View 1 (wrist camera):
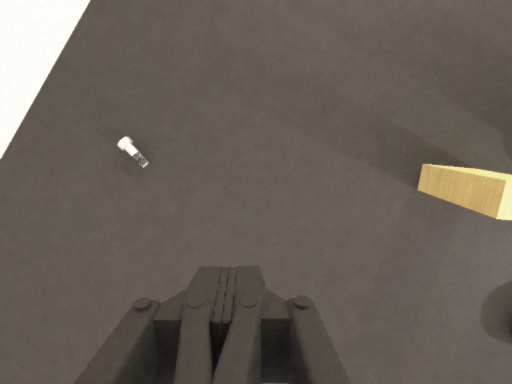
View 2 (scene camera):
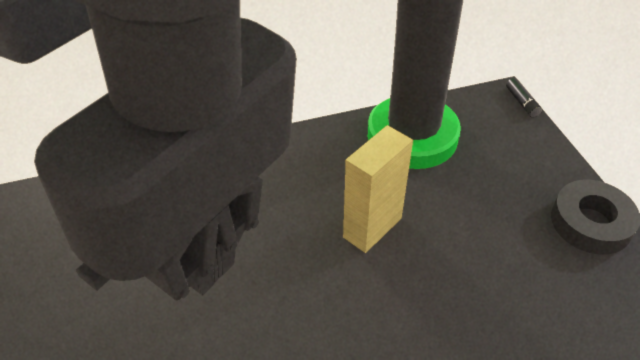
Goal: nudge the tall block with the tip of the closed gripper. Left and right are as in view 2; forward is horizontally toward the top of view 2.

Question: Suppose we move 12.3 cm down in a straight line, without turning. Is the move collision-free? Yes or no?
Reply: Yes
